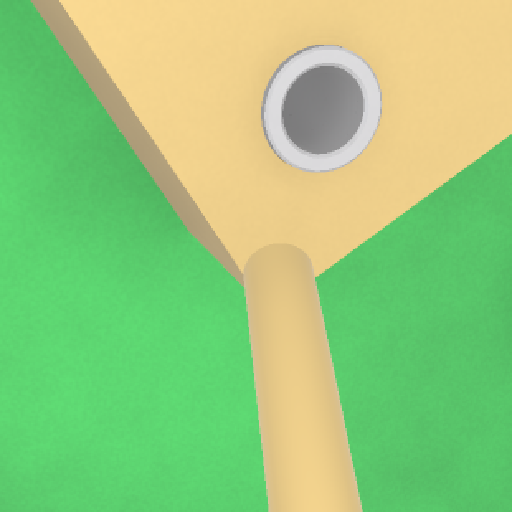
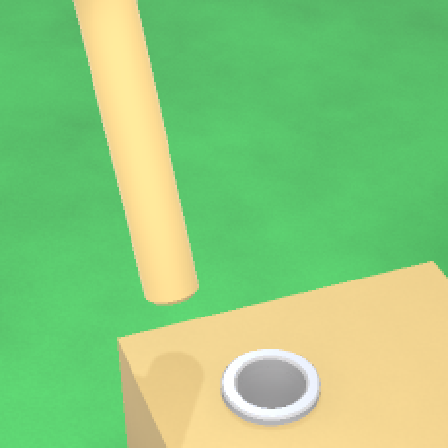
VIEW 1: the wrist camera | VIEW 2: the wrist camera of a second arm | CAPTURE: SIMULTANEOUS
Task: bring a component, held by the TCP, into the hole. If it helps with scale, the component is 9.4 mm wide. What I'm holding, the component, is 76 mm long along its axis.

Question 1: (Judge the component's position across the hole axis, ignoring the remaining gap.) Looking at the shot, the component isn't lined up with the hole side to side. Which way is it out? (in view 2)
Left
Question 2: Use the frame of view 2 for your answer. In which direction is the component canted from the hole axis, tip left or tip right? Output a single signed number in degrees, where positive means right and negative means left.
11
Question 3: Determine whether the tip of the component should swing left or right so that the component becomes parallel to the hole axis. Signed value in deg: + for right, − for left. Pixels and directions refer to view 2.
-11
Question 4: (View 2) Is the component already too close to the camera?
No
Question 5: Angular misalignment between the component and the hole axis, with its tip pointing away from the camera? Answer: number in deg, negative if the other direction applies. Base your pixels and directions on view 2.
-17
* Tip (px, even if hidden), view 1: [277, 269]
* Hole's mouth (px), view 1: [325, 111]
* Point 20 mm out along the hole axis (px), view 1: [387, 139]
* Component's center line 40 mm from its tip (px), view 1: [308, 470]
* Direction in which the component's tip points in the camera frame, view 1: [-0.02, -0.60, 0.80]
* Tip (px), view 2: [172, 295]
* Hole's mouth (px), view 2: [271, 381]
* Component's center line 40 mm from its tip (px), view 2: [120, 68]
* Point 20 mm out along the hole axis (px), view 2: [274, 293]
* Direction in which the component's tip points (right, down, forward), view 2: [0.13, 0.90, 0.43]
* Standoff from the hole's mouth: 8.2 mm
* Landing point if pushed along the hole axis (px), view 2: [174, 330]
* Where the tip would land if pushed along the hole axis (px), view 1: [258, 252]
